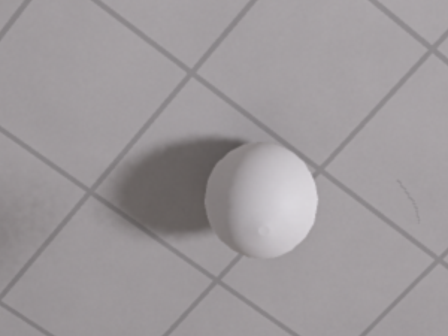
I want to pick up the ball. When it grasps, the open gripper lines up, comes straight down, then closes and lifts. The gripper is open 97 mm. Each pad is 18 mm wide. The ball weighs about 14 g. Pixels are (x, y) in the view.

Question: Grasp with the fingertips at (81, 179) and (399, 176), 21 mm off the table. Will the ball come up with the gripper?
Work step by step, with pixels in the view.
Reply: Way in: clear.
The fingers overlap it by 14 mm from their tips.
Width at the pads: 33 mm
Once gripped, the pads press on it about 15° from head-on.
Weight: about 14 g
Center of mass: (260, 199), 9 mm horizontally from the middle of where it's gripped
The pads can hold that.
Answer: Yes
